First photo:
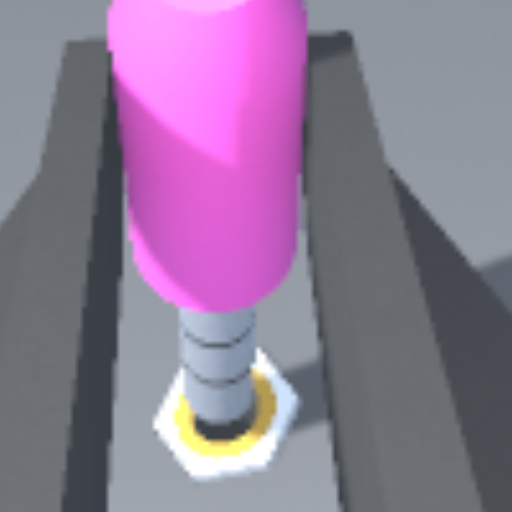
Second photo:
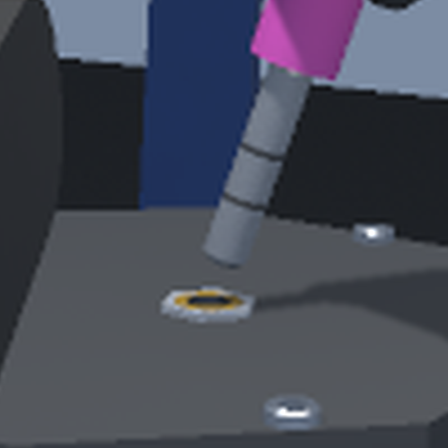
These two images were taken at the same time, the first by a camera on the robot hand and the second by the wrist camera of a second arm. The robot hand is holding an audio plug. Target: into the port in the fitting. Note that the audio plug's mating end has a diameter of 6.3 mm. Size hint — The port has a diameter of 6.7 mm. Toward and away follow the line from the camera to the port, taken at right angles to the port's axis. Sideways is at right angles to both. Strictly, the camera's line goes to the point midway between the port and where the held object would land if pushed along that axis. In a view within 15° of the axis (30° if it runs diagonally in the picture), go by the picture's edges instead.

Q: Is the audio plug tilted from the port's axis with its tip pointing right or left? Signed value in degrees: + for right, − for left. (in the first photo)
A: -11
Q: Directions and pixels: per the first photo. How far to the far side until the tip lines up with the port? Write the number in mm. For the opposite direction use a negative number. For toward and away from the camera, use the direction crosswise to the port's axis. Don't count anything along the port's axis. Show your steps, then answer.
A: The first photo: tip at (219, 393), port at (225, 410)
The second photo: tip at (222, 261), port at (209, 301)
Let g be the gap along the axis, d the offset away from the first photo's camera, and s the offset to the right in the first photo
s ≈ 0.3 mm
In the first photo it looks 1.5 mm out along the axis: 0.54 g + 0.84 d = 1.5
In the second photo it looks 5.5 mm out along the axis: 0.97 g + 0.19 d + 0.17 s = 5.5
Solving: g = 6.0 mm, d = -2.1 mm
Answer: +2.1
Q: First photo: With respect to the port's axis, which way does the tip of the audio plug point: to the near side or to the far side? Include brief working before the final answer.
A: Tip at (219, 393)
50 mm back along its center line: (210, 98)
If it were straight, that would be at (25, 53)
The difference has a component of 111.2 px to the near side
At about 10.38 px/mm, that's 111.2 / 10.38 = 10.7 mm
Its top leans asin(10.7 / 50) = 12° that way, so its tip points to the far side
Answer: far side
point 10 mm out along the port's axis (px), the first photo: (194, 357)
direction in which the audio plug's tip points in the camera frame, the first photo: [0.03, 0.60, 0.80]
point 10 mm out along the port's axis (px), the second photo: (212, 231)
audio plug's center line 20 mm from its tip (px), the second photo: (269, 129)
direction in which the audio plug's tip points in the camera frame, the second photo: [-0.34, 0.94, 0.05]
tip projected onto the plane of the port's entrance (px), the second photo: (220, 304)
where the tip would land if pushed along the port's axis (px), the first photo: (237, 425)
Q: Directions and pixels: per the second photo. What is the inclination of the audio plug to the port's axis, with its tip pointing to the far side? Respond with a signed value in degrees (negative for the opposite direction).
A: +2
